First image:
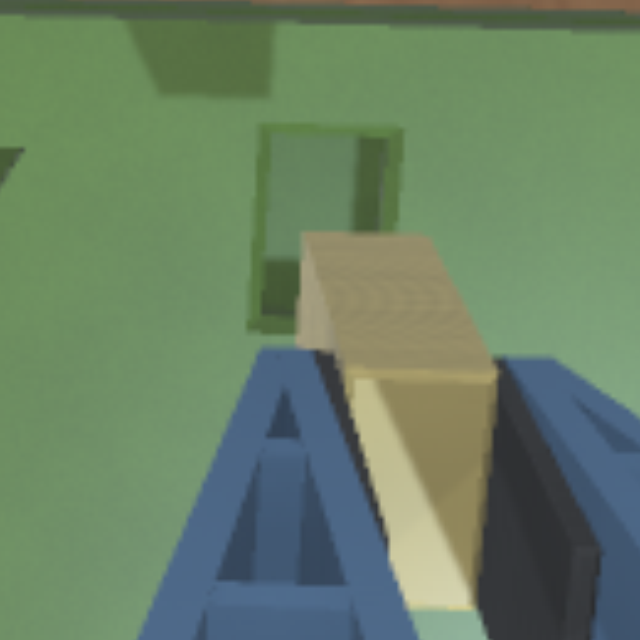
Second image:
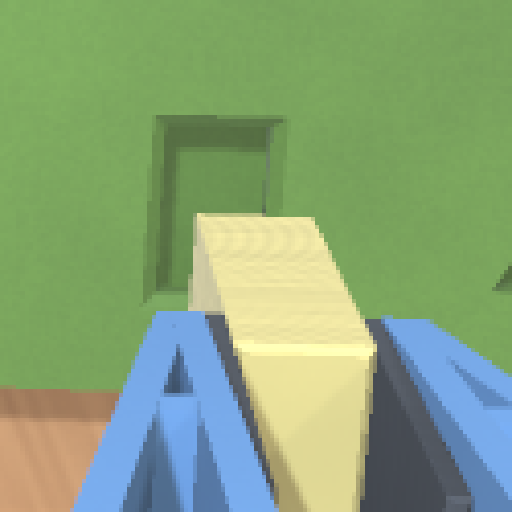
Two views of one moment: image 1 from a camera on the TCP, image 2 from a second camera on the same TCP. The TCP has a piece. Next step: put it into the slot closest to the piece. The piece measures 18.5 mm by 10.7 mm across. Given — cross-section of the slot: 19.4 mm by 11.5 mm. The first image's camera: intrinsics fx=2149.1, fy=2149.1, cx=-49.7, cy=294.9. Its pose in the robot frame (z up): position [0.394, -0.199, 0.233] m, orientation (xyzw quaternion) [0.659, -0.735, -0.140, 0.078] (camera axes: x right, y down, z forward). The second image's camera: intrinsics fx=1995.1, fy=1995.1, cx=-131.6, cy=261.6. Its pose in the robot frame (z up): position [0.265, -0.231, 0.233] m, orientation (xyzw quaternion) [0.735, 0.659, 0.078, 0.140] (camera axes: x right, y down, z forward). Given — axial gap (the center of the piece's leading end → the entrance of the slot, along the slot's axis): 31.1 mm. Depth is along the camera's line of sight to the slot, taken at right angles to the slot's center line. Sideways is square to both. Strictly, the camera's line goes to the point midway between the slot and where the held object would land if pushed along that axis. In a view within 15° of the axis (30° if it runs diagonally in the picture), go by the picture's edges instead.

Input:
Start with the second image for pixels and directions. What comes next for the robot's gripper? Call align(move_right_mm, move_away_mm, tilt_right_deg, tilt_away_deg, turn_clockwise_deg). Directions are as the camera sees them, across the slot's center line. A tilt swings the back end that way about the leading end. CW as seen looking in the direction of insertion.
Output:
align(-0.1, 0.1, 0, 0, 0)
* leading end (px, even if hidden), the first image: [357, 332]
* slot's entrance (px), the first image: [324, 231]
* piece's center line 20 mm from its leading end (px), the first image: [385, 415]
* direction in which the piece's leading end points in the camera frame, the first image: [0.07, -0.31, 0.95]
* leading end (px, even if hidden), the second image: [245, 307]
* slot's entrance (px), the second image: [214, 214]
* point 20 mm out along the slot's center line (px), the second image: [233, 272]
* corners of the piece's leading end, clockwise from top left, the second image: [201, 218], [304, 221], [289, 394], [189, 390]
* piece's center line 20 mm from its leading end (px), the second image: [271, 385]
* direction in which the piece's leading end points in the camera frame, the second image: [0.07, -0.31, 0.95]
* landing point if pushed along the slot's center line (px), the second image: [214, 213]
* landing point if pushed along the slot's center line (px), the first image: [323, 232]
